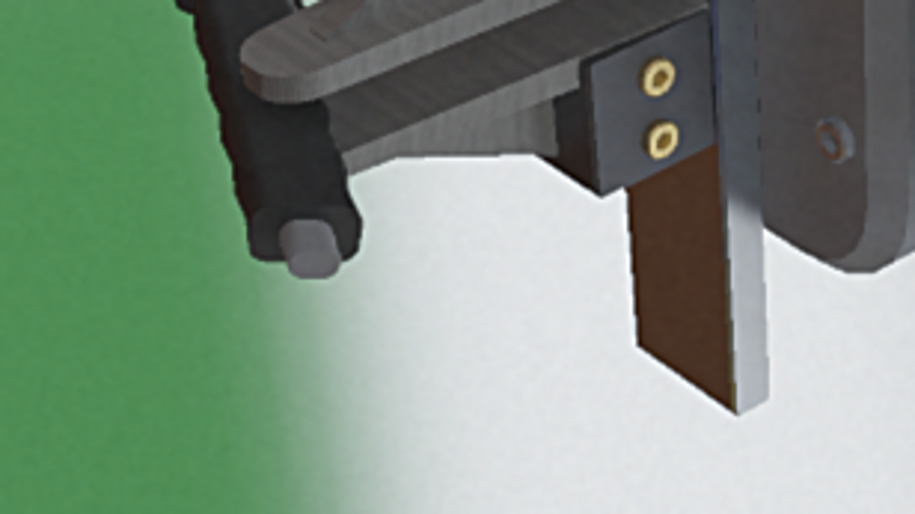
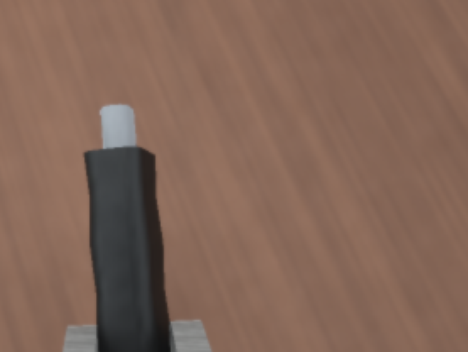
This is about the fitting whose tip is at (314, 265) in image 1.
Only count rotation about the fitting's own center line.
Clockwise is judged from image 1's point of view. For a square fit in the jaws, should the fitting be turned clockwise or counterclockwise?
Counterclockwise
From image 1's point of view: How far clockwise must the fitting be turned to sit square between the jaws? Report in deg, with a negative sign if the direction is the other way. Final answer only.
-14.1
